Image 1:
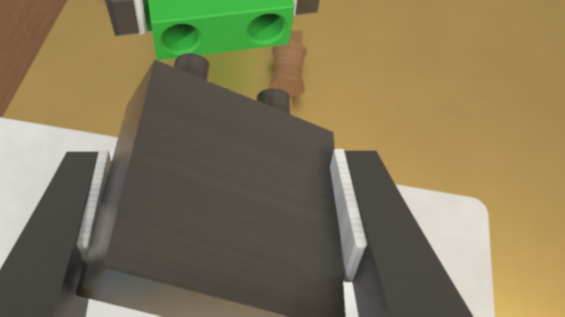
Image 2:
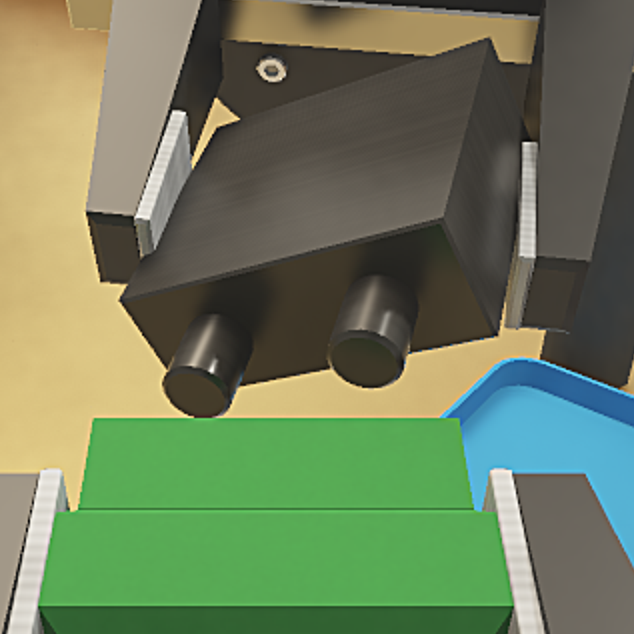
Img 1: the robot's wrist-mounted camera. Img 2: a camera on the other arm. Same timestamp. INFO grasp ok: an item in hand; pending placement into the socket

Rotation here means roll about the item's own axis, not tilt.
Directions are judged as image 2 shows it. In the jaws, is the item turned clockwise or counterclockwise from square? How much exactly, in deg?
Counterclockwise, 27 degrees

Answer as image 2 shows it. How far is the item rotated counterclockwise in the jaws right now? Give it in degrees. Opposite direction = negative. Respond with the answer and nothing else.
27

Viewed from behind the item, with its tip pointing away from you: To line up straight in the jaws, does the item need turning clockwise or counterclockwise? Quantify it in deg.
Counterclockwise, 27 degrees
